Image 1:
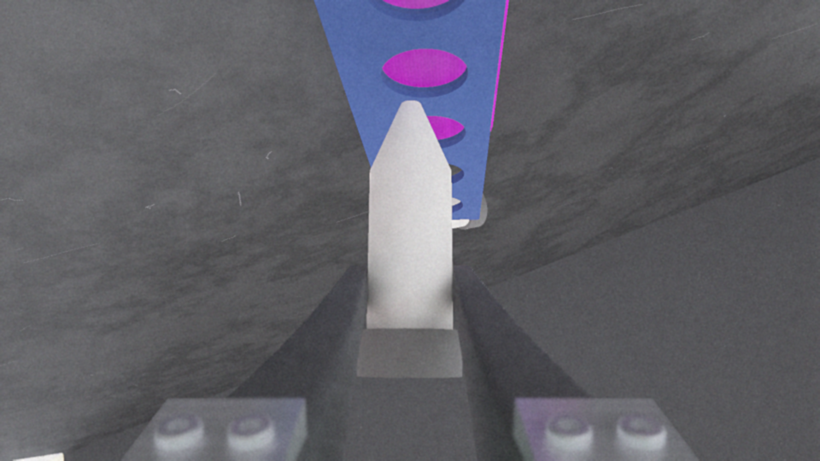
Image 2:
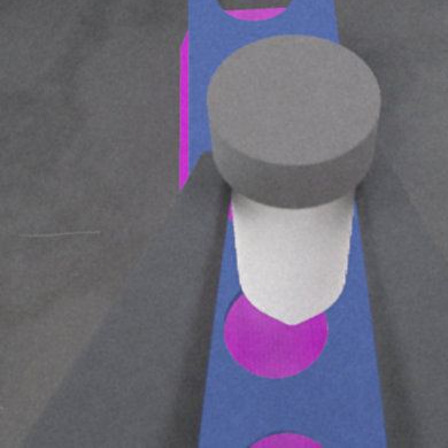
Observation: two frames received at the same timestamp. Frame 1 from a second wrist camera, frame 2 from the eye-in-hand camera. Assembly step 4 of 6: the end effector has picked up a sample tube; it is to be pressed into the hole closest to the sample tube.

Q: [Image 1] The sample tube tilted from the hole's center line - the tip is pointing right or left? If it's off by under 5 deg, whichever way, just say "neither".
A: neither

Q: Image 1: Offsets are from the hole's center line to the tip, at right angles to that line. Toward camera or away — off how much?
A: 1.2 mm toward the camera.

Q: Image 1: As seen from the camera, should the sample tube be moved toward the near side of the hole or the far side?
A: far

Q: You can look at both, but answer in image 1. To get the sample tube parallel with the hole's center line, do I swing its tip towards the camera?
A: no

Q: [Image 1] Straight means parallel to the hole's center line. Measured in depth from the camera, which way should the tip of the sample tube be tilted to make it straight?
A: Away from the camera

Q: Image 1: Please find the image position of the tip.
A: (410,104)

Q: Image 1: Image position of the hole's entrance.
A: (424,75)

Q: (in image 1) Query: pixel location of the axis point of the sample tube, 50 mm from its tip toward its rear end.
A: (410,258)

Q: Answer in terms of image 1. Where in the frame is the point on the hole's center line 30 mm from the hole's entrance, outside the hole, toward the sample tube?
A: (425,158)

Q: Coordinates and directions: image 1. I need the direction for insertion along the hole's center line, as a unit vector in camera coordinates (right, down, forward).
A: [0.00, -0.95, 0.30]

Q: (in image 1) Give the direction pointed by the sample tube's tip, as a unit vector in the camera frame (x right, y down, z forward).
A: [0.01, -0.98, 0.22]

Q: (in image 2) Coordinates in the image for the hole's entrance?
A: (275,325)

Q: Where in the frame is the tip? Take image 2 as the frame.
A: (292,313)

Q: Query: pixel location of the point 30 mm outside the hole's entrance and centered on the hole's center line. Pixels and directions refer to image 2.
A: (273,281)

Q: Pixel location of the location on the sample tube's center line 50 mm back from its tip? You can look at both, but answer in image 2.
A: (292,206)

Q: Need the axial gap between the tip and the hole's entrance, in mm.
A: 11.7 mm

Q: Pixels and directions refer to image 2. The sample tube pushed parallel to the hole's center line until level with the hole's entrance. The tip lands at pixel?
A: (292,329)

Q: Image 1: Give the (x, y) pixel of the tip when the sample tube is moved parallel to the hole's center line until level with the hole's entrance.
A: (410,73)
